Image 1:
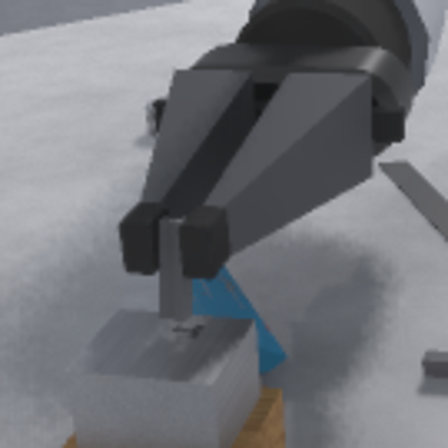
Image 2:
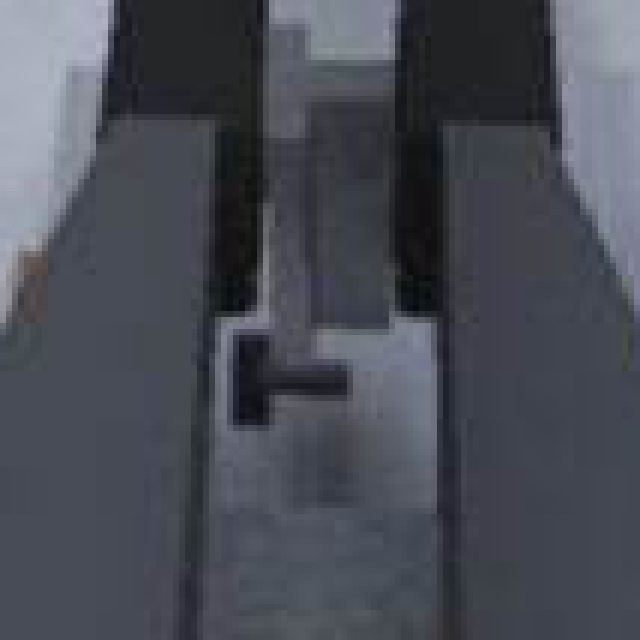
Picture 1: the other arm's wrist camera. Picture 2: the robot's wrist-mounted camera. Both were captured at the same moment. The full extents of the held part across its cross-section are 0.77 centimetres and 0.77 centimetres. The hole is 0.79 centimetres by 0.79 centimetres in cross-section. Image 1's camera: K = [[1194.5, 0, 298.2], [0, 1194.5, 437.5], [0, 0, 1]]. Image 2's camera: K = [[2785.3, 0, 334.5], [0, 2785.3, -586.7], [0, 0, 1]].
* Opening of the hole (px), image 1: [187, 330]
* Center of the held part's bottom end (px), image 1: [174, 318]
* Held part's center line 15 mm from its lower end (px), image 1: [174, 265]
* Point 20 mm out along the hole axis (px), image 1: [180, 265]
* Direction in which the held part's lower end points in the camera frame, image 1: [-0.04, 0.94, 0.33]
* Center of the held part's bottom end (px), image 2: [333, 311]
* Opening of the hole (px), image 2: [290, 378]
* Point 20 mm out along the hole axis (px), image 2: [293, 158]
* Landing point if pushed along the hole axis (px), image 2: [332, 357]
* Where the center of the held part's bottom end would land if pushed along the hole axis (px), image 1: [175, 332]

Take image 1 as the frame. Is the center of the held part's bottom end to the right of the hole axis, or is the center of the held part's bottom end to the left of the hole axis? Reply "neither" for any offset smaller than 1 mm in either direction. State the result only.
Left

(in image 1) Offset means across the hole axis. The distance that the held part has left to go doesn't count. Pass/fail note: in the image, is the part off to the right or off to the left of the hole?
Off to the left

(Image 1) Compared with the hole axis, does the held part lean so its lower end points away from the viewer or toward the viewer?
Toward

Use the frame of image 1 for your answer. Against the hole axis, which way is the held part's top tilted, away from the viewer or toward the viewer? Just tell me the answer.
Away

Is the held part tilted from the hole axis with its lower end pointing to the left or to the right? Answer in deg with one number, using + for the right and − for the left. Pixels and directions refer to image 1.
-6

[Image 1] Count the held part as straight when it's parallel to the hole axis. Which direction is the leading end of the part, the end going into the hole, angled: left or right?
left
